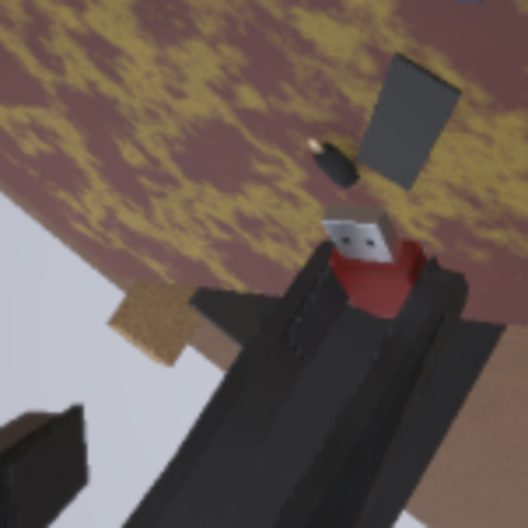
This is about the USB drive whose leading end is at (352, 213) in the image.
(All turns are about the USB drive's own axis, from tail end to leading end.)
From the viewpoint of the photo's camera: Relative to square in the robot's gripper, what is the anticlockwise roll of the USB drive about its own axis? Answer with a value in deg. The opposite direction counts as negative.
8
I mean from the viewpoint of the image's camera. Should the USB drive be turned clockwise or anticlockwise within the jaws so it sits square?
clockwise
